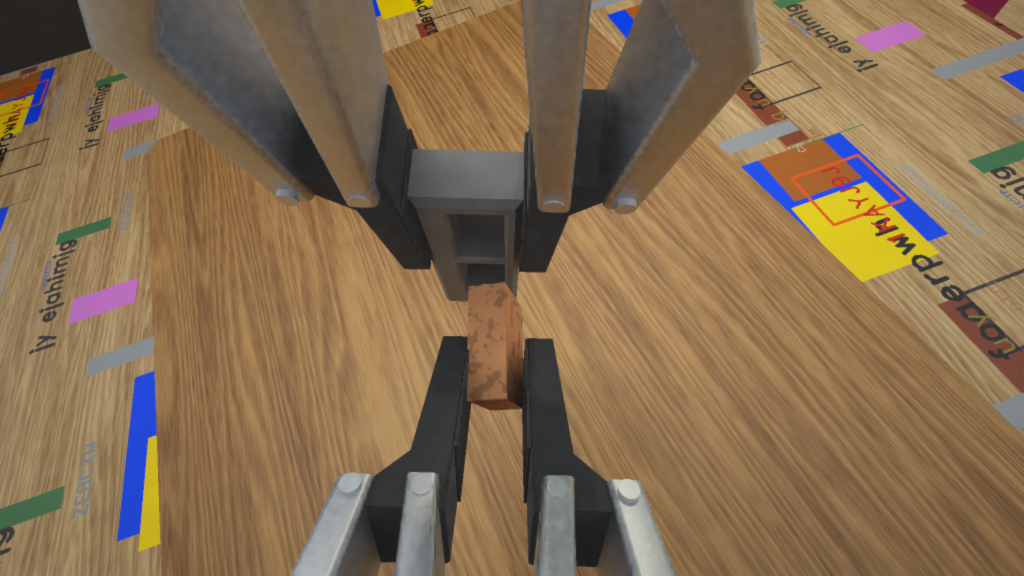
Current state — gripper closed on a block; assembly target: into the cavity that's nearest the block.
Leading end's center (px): (496, 297)
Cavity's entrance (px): (483, 280)
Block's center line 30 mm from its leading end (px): (497, 386)
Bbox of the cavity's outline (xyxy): [459, 264, 504, 293]
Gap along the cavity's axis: 7.1 mm
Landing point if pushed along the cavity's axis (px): (497, 277)
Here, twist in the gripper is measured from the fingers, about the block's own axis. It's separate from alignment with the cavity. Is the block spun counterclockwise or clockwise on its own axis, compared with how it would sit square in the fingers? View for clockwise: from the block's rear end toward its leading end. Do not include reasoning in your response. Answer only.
Counterclockwise
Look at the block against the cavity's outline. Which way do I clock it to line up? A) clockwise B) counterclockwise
A
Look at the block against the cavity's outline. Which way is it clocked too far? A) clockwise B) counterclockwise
B
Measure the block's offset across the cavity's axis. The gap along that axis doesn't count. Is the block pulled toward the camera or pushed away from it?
pulled
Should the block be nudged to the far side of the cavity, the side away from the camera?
Yes
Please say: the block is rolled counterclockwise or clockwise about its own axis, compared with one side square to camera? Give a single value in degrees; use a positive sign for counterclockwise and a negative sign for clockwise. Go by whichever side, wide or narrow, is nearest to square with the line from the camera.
+15
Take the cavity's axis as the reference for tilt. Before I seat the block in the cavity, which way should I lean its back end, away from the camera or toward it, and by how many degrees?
Away from the camera, by 2 degrees.
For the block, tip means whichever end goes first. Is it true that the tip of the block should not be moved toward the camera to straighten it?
No
